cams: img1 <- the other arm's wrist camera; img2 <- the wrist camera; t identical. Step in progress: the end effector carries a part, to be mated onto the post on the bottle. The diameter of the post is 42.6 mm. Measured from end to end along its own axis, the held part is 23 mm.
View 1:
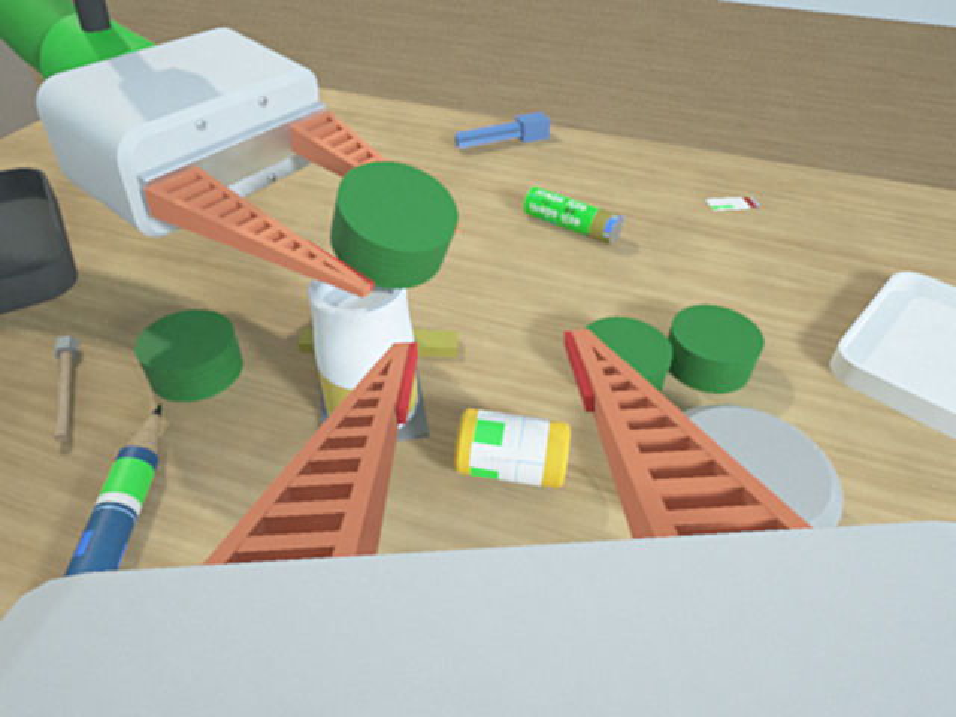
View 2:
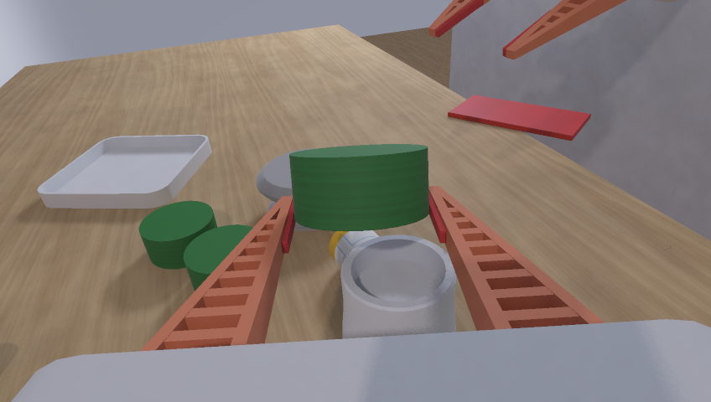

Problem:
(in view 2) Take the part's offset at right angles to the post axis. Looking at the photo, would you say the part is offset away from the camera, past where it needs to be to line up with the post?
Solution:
Yes
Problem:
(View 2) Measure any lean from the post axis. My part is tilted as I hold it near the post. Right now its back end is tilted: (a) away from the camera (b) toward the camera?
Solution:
a
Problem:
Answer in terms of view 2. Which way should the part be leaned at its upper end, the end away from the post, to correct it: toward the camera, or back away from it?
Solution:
Toward the camera
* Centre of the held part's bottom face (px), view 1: x=388, y=244
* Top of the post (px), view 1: x=356, y=284
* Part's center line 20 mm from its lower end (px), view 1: x=397, y=210
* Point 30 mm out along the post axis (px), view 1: x=349, y=225
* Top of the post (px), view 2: x=397, y=267
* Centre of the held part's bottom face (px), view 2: x=361, y=214
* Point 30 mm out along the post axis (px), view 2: x=396, y=198
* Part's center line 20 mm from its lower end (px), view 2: x=358, y=159
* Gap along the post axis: 19 mm
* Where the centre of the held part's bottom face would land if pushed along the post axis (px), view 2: x=364, y=253
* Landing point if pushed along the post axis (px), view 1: x=391, y=279
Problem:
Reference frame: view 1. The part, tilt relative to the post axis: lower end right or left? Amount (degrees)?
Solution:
Left, 14°
